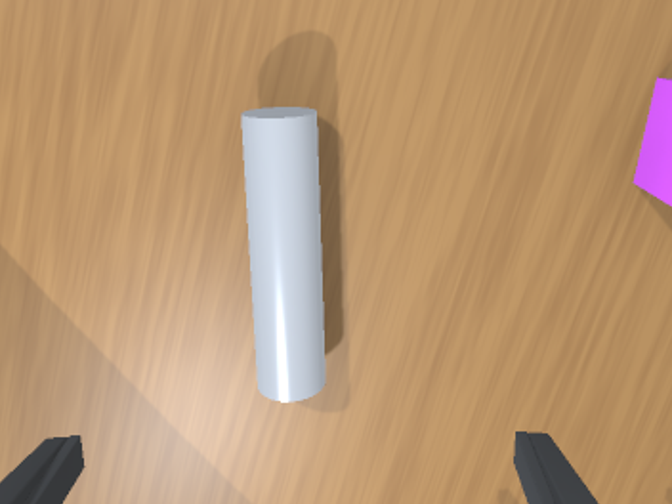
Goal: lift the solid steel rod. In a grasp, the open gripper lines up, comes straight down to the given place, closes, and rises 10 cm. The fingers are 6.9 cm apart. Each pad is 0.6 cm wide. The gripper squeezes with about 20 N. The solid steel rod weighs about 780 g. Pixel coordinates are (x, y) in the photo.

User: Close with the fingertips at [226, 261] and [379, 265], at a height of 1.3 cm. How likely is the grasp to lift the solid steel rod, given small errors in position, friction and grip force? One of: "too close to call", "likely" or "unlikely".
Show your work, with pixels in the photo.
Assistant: Way in: clear.
The fingers overlap it by 1.9 cm from their tips.
Width at the pads: 3.2 cm
Once gripped, the pads press on it head-on.
Weight: about 780 g
Center of mass: [285, 254], 0.6 cm horizontally from the middle of where it's gripped
The pads can hold that.
Answer: likely
